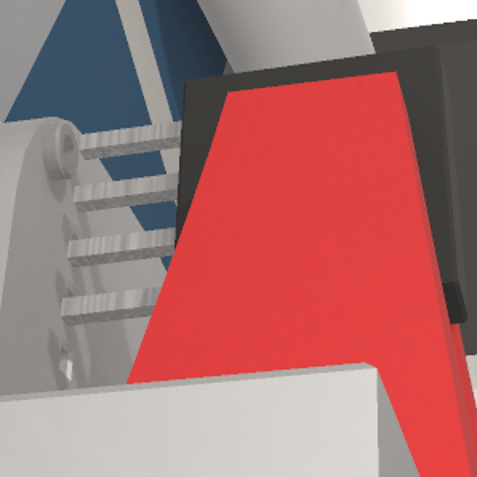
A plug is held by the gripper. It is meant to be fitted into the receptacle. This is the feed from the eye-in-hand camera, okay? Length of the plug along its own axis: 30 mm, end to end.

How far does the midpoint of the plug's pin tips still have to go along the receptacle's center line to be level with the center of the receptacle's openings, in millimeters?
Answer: 1.4 mm
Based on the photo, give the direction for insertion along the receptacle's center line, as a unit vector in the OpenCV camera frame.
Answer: [-0.98, 0.12, 0.15]
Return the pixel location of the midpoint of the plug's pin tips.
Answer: (74, 226)
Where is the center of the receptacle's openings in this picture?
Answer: (69, 329)
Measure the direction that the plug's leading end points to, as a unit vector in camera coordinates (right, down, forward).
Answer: [-0.98, 0.13, 0.15]
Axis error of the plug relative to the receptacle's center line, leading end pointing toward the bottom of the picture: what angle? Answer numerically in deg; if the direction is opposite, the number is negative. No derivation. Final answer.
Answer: +1
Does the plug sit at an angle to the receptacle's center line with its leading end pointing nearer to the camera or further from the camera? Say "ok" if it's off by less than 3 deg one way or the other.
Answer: ok
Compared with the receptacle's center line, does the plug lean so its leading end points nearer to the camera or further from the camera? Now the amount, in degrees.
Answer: 0 deg
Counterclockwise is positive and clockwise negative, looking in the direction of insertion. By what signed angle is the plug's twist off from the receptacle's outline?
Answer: -2°
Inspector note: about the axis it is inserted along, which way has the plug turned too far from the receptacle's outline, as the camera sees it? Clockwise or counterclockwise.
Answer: clockwise
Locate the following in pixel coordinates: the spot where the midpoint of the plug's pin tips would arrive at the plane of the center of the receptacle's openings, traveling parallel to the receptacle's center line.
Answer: (57, 228)
